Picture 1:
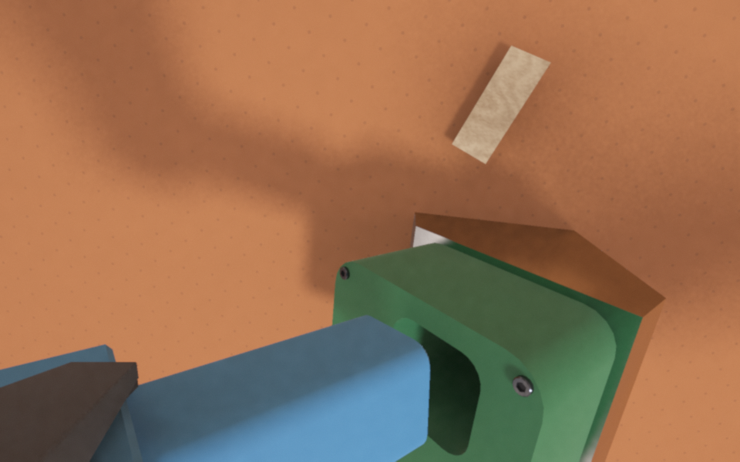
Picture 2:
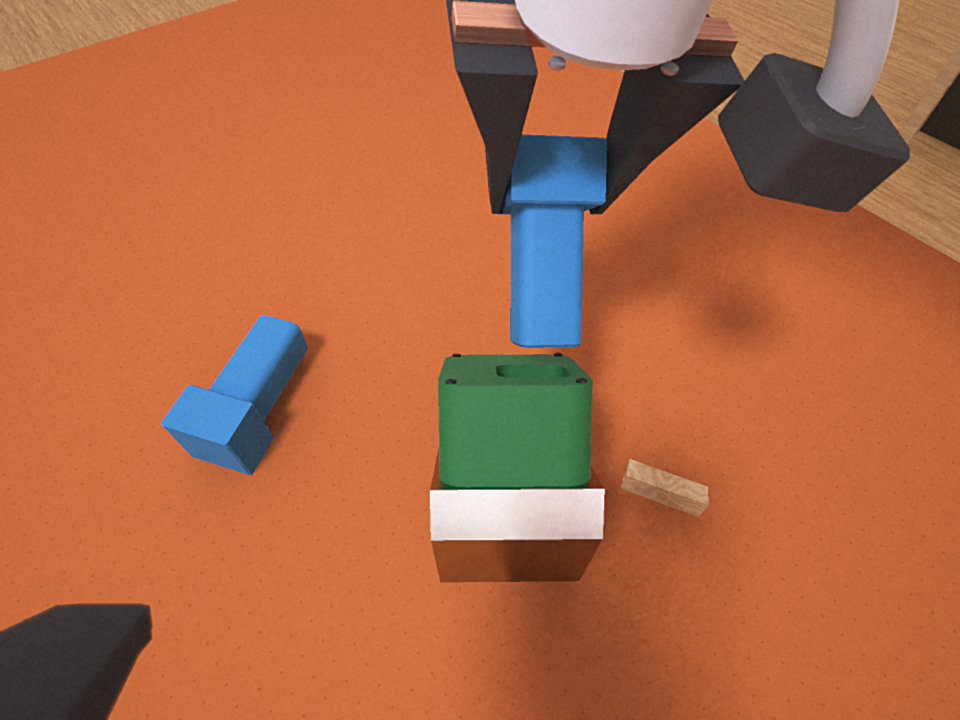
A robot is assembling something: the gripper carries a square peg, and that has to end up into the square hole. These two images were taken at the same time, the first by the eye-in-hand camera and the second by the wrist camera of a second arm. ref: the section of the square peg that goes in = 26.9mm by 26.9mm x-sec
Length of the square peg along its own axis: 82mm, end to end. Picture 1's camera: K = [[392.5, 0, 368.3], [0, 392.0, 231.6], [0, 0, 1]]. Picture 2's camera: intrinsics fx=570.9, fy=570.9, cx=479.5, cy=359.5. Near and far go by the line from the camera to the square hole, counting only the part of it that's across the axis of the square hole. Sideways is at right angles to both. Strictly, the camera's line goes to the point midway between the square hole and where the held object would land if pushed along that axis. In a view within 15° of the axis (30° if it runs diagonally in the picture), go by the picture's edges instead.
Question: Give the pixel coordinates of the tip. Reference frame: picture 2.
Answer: (544, 344)
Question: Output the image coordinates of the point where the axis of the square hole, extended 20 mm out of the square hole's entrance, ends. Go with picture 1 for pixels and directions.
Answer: (371, 415)
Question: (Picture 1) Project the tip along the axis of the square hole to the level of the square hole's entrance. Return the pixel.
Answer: (422, 360)
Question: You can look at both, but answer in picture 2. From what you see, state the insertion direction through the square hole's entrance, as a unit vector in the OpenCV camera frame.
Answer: [0.01, 0.99, 0.17]
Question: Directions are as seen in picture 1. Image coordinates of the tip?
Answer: (393, 374)
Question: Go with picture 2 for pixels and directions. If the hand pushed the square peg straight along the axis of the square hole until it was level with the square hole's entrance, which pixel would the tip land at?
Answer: (544, 369)
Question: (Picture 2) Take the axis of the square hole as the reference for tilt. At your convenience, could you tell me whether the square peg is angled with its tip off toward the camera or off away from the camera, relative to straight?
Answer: Toward
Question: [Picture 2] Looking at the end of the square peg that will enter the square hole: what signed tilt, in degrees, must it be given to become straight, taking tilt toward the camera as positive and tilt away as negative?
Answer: -2°
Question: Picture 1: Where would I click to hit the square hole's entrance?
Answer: (427, 383)
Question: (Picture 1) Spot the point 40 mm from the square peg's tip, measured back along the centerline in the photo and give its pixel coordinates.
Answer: (237, 444)
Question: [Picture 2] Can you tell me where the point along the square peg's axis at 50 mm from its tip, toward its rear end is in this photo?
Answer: (545, 226)
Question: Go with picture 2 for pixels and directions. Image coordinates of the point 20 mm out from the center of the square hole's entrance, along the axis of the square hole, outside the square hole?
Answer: (532, 324)
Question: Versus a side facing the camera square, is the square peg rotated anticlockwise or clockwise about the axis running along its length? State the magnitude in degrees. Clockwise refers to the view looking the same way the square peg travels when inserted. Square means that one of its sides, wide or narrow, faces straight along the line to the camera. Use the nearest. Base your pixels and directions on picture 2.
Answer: anticlockwise, 15 degrees
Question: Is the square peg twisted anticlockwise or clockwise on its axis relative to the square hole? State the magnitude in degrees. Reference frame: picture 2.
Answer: anticlockwise, 8 degrees
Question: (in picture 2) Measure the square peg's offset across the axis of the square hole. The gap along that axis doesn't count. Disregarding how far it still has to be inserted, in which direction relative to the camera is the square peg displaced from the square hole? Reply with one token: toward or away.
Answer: away
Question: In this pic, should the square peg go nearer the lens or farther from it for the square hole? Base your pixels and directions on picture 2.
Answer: Nearer
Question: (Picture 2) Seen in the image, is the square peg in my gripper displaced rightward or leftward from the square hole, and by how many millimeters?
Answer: Rightward, 5 mm
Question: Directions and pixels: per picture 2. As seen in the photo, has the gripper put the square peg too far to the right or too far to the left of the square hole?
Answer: It has put it too far to the right.
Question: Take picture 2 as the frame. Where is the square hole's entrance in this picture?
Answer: (531, 370)
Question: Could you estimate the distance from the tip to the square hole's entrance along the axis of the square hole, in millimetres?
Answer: 11 mm
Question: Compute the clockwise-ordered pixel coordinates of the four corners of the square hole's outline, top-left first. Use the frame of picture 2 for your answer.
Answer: (494, 364), (562, 364), (573, 377), (497, 378)
